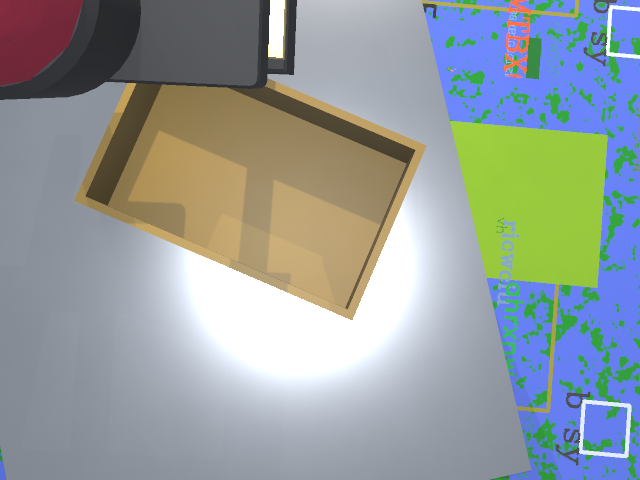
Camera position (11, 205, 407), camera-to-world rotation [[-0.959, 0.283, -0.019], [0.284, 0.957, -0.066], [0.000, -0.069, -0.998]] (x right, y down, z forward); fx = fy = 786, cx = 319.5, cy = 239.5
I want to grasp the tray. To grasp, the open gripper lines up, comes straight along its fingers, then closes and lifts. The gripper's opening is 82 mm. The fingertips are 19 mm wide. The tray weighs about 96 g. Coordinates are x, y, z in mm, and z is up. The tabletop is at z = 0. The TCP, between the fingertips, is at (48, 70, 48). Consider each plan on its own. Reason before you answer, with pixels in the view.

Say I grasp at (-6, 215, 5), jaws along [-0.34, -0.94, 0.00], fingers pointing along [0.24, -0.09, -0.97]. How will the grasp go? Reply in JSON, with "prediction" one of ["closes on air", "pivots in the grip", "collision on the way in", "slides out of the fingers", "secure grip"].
Open fingertips: (353, 385) and (363, 224)
Their height above the table: 5 mm
Way in: a finger hits the tray at (405, 195).
Answer: {"prediction": "collision on the way in"}

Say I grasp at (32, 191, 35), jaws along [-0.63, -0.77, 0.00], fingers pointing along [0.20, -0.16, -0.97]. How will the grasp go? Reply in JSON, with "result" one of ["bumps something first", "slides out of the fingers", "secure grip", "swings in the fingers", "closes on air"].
Open fingertips: (234, 359) and (302, 199)
Their height above the table: 35 mm
Way in: clear.
The fingers overlap it by 9 mm from their tips.
Width at the pads: 3 mm
Once gripped, the pads press on it head-on.
Weight: about 96 g
Center of mass: (255, 181)
The pads can hold that.
Answer: {"result": "secure grip"}

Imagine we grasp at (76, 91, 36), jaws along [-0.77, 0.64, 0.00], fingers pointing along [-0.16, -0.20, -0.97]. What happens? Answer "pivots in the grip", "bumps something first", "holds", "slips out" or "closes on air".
Open fingertips: (44, 71) and (201, 137)
Their height above the table: 36 mm
Way in: clear.
The fingers overlap it by 8 mm from their tips.
Width at the pads: 3 mm
Once gripped, the pads press on it head-on.
Weight: about 96 g
Center of mass: (255, 181)
The pads can hold that.
Answer: holds

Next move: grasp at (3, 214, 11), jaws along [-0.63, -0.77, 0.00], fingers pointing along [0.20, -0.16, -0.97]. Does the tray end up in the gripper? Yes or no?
Open fingertips: (309, 383) and (372, 232)
Their height above the table: 11 mm
Way in: a finger hits the tray at (398, 210).
Answer: No
